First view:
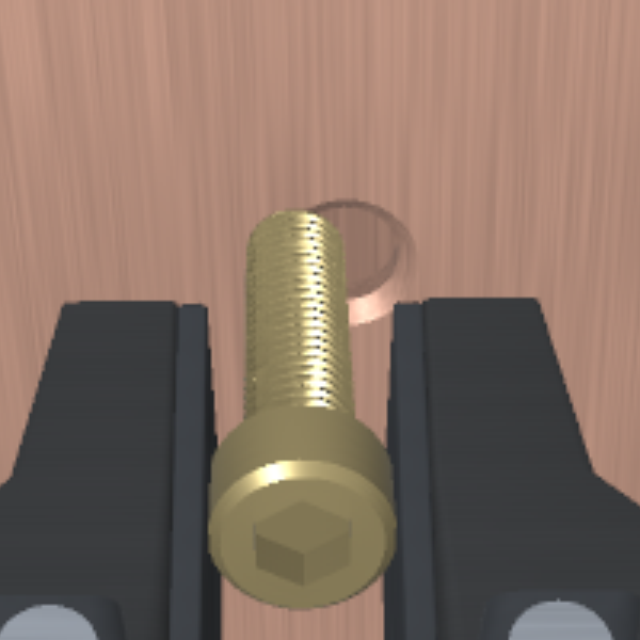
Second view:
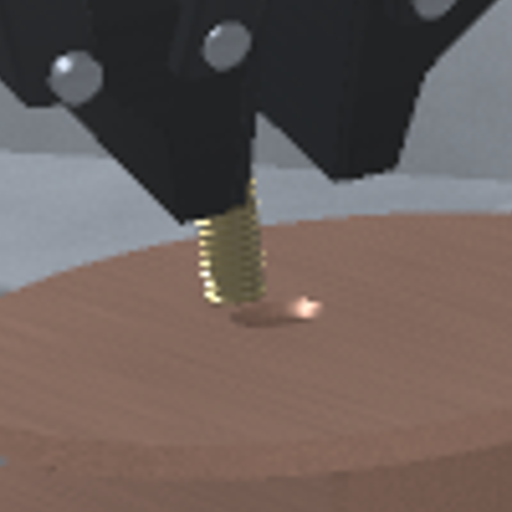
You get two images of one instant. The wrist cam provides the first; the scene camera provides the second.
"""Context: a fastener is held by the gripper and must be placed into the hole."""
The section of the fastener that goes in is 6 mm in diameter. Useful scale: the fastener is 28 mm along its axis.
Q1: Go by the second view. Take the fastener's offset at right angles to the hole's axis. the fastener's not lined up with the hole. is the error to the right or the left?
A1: to the left

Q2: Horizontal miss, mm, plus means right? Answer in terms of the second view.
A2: -3.7 mm
